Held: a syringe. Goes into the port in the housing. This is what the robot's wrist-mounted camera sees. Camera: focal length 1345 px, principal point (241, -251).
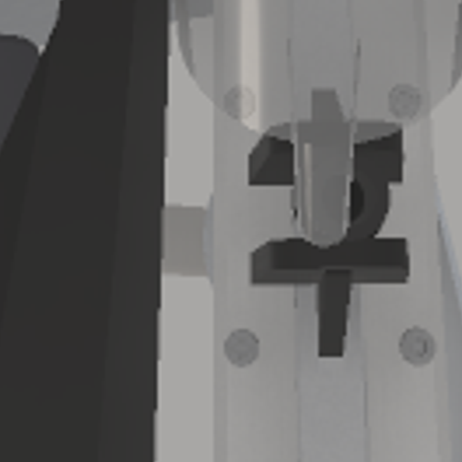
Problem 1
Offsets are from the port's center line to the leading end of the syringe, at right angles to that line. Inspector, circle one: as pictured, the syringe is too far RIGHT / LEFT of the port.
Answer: Left
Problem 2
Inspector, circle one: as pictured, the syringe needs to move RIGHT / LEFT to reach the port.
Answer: Right
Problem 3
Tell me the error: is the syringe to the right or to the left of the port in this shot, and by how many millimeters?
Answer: To the left, 4.1 millimeters
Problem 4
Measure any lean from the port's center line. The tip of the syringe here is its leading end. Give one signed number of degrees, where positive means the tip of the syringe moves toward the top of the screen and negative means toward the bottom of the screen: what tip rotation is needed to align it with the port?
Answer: 31
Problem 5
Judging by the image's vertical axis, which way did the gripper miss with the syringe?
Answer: Down
